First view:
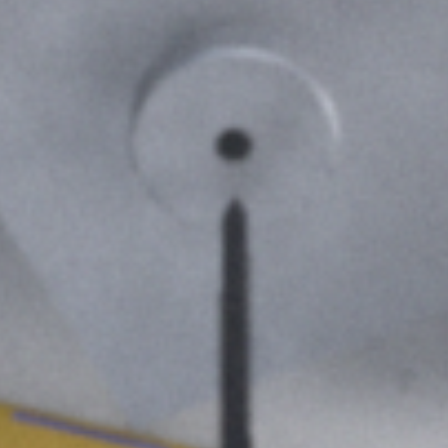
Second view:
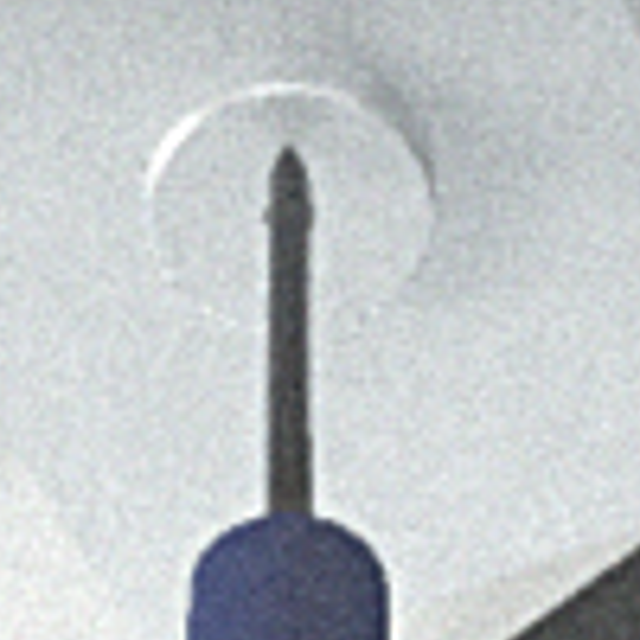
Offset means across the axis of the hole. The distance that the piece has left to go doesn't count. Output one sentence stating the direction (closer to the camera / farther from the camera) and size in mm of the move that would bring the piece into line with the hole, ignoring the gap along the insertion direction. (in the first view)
Move it 5 mm closer to the camera.
